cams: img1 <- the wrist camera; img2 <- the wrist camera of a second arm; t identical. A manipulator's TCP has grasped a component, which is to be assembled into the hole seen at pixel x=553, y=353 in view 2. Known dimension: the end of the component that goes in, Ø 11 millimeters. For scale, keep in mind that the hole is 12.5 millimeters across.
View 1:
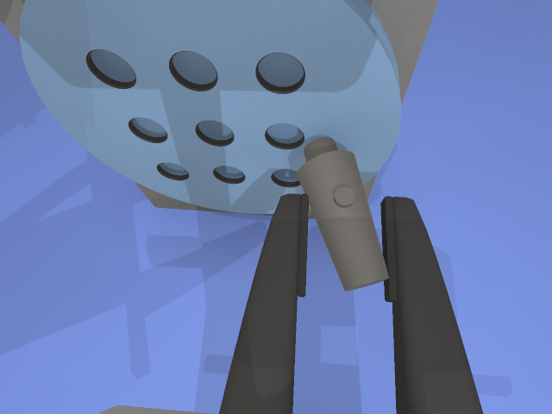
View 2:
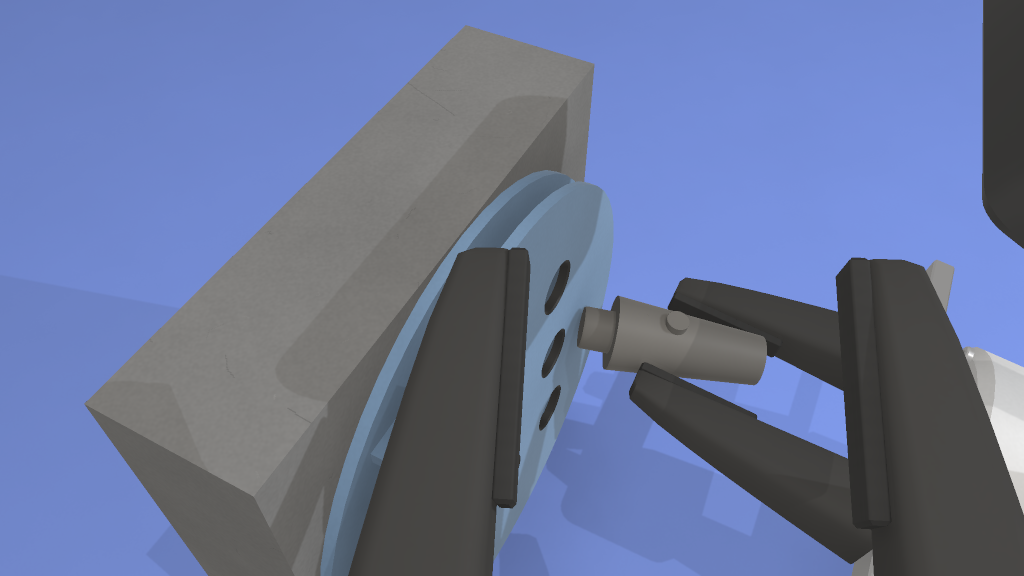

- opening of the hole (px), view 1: [284, 137]
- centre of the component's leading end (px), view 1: [318, 146]
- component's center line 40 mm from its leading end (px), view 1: [359, 262]
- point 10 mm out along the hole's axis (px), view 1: [281, 161]
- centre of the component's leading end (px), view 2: [581, 326]
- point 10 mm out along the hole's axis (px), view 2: [590, 368]
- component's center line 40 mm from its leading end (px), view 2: [732, 355]
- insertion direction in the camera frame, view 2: [-0.88, -0.36, 0.30]
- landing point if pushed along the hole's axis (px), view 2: [573, 323]
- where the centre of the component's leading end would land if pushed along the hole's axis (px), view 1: [319, 141]

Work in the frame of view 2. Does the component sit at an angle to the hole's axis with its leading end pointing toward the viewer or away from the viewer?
toward

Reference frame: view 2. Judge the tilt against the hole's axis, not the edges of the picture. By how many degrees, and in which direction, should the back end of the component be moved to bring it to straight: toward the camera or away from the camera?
19°, toward the camera

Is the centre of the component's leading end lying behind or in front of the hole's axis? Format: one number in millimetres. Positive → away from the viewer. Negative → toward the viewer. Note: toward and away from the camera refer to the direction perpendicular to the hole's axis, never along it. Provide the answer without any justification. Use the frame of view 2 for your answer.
8

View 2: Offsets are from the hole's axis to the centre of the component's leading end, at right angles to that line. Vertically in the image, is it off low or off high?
High

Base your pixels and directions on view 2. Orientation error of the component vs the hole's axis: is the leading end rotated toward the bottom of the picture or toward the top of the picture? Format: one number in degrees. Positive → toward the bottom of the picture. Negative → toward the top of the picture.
12

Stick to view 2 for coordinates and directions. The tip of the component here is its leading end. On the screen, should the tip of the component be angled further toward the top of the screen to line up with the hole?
Yes

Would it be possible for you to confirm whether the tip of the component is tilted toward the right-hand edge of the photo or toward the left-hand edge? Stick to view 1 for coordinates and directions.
It is tilted toward the left-hand edge.

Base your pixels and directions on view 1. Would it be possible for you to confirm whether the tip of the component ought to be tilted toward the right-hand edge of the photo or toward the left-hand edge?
It ought to be tilted toward the right-hand edge.

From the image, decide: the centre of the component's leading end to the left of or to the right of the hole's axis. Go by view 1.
right

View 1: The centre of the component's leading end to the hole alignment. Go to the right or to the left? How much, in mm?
left, 12 mm
